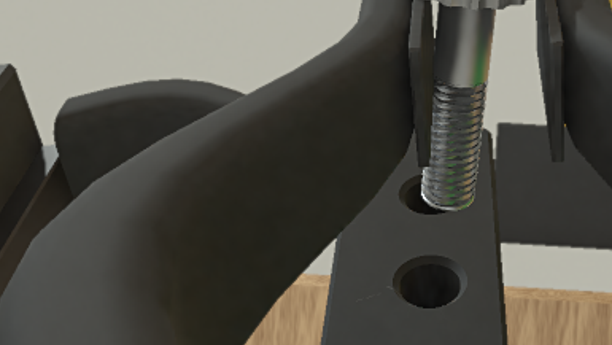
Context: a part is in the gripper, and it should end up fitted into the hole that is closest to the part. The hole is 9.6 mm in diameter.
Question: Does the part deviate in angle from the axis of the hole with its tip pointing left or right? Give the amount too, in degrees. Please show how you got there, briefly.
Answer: Tip at (447, 195)
30 mm back along its center line: (466, 10)
If it were straight, that would be at (444, 12)
The difference has a component of 22.5 px right
At about 7.53 px/mm, that's 22.5 / 7.53 = 3.0 mm
Its tail end leans asin(3.0 / 30) = 6° that way, so its tip points left
Final answer: Left, 6°
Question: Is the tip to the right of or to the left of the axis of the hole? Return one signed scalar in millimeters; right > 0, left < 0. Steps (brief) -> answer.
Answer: Tip at (447, 195), hole at (429, 280)
Gap along the axis ≈ 16.8 mm
Pushed straight in, it lands at (449, 284)
Its miss has a component of 19.0 px right
Scale that way ≈ 6.51 px/mm
Offset = 19.0 / 6.51 = 2.9 mm
Final answer: 2.9
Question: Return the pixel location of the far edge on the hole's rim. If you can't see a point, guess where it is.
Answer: (429, 259)
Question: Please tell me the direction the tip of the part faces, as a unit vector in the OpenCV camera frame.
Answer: [-0.09, 0.91, 0.41]
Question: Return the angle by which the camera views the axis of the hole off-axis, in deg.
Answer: 47°
